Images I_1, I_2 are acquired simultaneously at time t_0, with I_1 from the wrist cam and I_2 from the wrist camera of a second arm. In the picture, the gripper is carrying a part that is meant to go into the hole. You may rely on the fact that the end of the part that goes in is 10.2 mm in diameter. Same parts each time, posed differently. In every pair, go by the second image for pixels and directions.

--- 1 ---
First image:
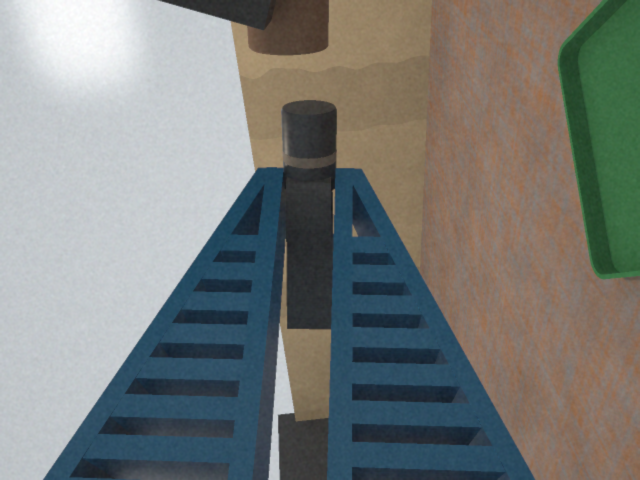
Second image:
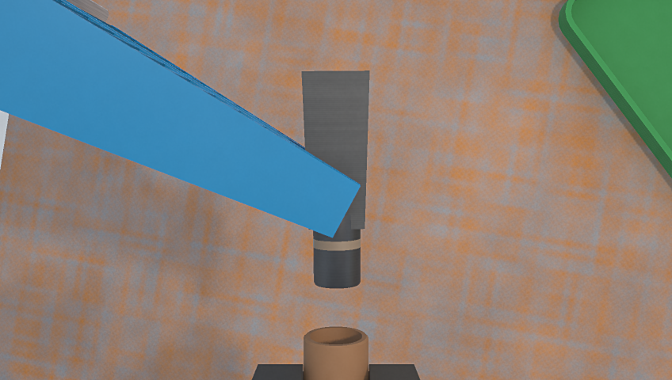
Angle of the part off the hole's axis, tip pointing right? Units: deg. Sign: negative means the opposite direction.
0

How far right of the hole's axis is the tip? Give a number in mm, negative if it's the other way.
0

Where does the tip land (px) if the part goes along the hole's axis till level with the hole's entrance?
[337, 330]

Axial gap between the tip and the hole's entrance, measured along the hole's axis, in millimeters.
10 mm

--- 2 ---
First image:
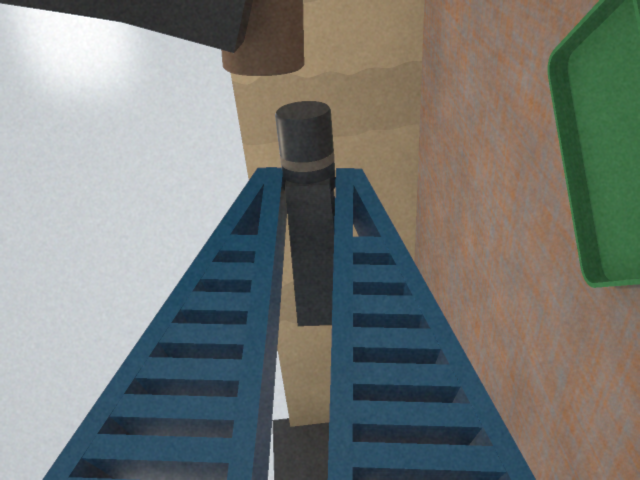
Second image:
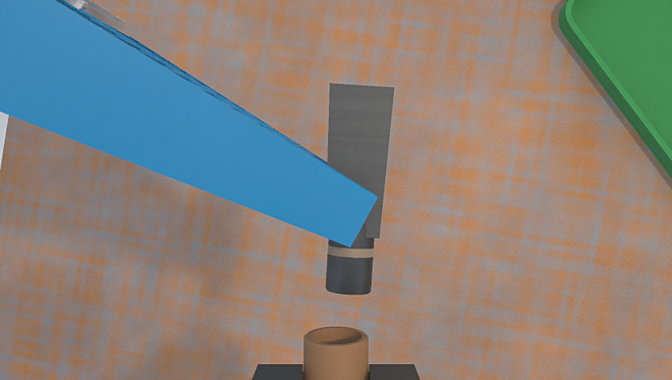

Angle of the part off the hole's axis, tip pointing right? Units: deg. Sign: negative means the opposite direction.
-4

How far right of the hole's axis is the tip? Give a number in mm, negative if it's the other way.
+3

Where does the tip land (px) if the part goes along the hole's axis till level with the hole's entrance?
[348, 326]

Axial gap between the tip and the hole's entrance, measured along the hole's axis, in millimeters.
8 mm

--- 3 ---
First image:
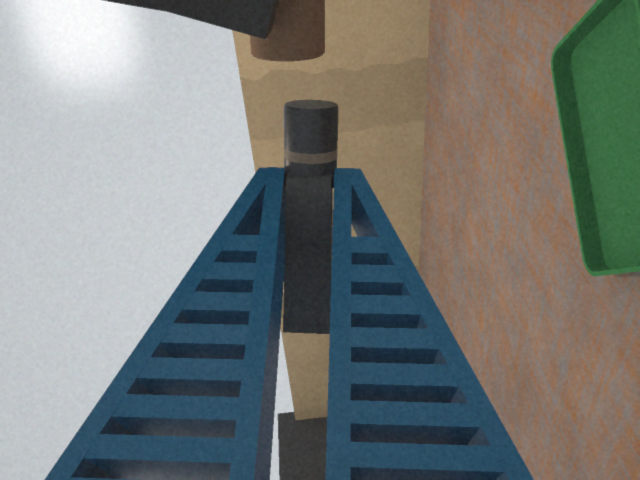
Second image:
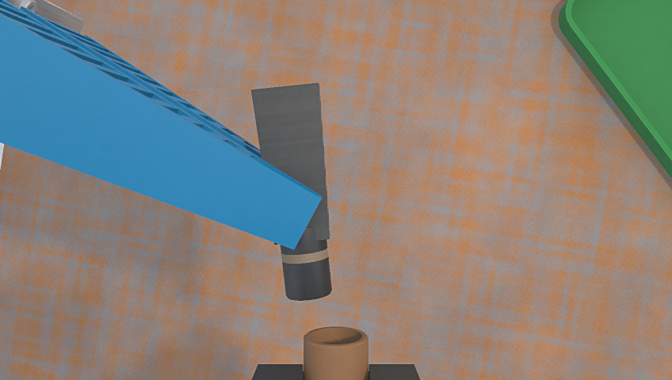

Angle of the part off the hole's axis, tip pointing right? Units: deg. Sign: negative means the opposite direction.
+6

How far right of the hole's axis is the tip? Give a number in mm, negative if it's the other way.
-6

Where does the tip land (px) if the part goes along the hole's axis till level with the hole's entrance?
[309, 329]

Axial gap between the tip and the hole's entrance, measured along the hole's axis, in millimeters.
8 mm
